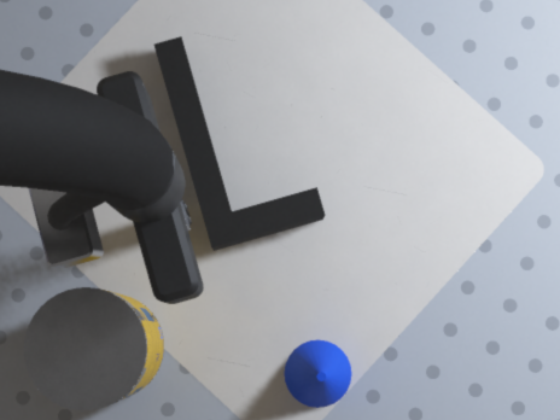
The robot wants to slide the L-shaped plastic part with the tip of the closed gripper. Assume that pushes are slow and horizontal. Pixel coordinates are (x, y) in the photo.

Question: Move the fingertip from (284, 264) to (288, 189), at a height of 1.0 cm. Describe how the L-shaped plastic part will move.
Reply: It slides, and turns counterclockwise by about 15° (seen from above).
